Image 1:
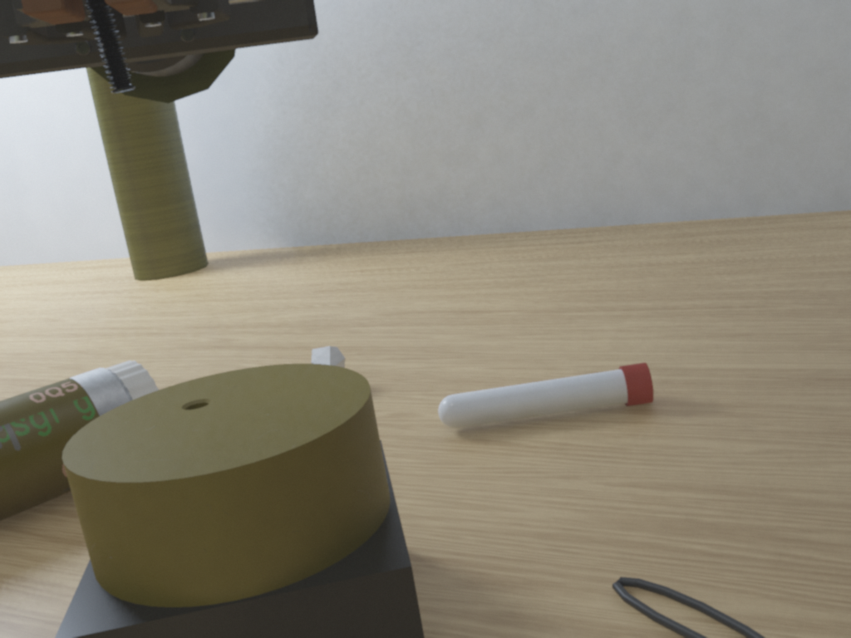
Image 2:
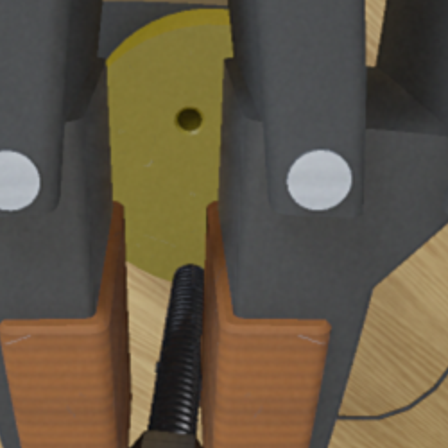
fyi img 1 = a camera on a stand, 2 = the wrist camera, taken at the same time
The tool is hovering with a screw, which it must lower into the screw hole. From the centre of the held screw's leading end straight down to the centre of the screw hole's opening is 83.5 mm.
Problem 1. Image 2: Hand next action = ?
Tilt the screw's tail end 3.7 degrees right, pivoting on its tip. Then guide it straight in.
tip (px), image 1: (123, 91)
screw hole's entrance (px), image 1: (196, 404)
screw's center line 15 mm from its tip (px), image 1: (105, 29)
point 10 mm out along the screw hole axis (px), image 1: (188, 369)
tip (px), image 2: (191, 279)
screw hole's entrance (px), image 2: (189, 120)
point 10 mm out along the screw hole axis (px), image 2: (189, 132)
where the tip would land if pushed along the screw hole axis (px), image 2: (189, 121)
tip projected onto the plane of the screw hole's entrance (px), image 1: (196, 404)
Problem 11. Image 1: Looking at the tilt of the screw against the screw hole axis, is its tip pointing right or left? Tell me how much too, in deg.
3.7 degrees right
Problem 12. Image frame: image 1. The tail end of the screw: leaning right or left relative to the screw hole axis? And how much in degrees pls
3.7 degrees left
